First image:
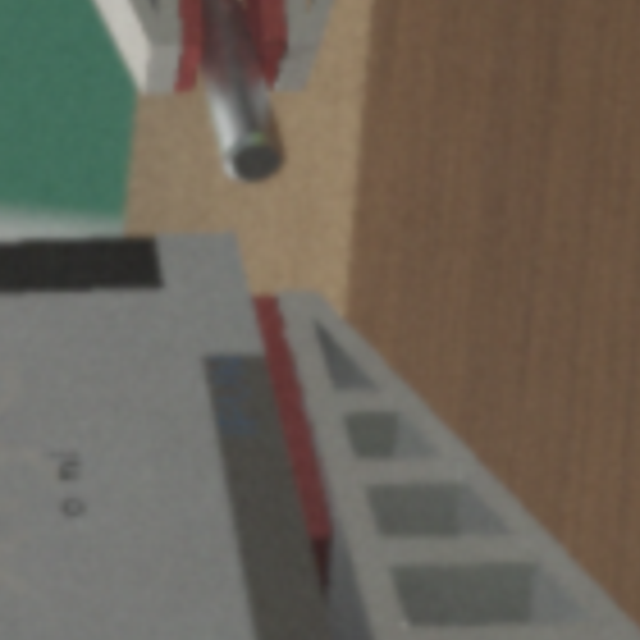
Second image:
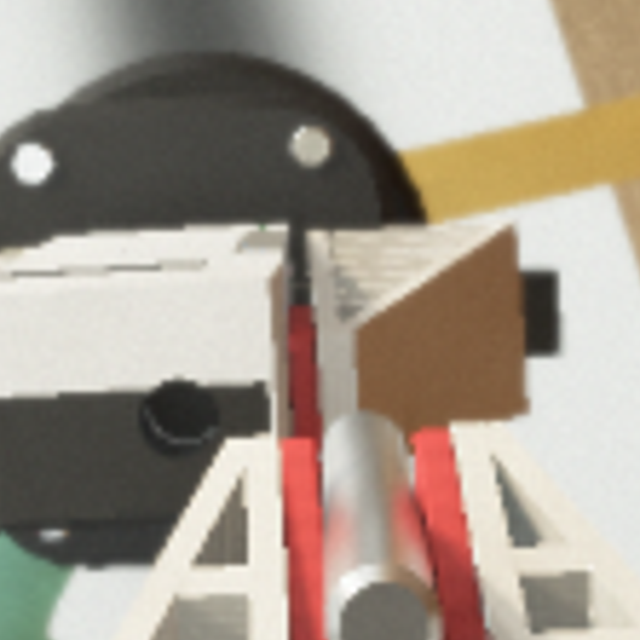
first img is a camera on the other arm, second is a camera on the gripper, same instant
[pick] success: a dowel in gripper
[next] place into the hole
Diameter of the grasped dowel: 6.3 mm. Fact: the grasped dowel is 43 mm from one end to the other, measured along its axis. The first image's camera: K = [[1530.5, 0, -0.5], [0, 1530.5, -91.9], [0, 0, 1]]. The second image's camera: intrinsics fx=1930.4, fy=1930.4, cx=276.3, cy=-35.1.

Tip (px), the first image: [255, 163]
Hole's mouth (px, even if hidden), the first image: [120, 308]
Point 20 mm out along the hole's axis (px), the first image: [102, 169]
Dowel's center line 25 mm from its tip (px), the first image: [218, 23]
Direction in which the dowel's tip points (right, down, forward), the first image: [0.02, 0.49, -0.87]
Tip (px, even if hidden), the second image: [363, 450]
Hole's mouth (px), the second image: [178, 419]
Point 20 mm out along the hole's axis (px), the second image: [161, 462]
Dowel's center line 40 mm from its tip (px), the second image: [382, 611]
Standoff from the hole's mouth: 20 mm
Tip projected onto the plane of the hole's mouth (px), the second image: [356, 408]
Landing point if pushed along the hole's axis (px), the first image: [294, 303]
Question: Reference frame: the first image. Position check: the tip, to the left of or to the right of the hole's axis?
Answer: Right
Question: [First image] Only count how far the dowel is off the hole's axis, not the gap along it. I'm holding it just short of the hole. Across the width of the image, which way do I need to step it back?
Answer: To the left.
